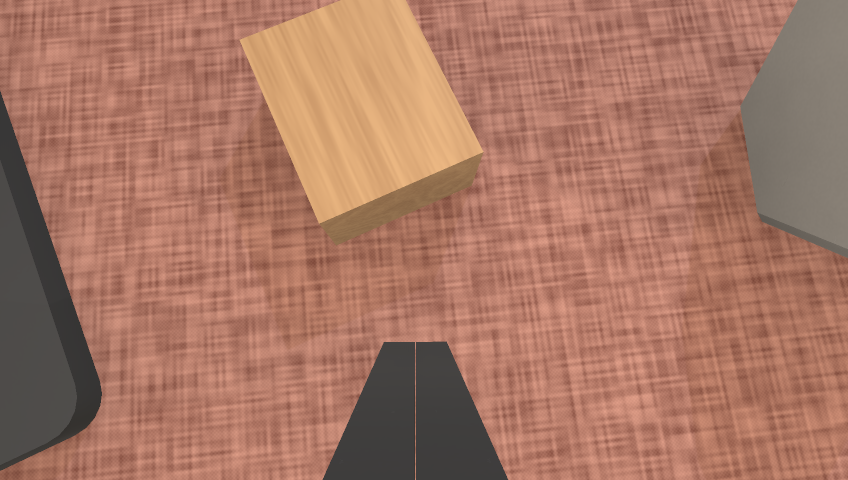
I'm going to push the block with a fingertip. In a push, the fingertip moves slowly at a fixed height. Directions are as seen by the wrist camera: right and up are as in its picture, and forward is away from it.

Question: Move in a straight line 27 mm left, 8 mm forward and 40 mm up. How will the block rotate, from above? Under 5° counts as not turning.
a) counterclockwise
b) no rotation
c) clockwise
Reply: c
